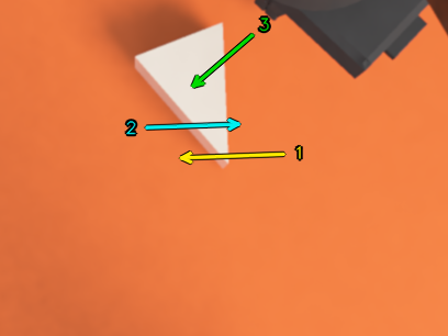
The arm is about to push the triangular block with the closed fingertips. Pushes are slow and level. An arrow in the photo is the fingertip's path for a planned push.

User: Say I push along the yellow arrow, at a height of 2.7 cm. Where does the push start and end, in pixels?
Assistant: From (283, 154) to (181, 157)

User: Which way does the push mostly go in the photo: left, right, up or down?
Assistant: left

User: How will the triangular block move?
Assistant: It slides, and turns clockwise by about 35° (seen from above).
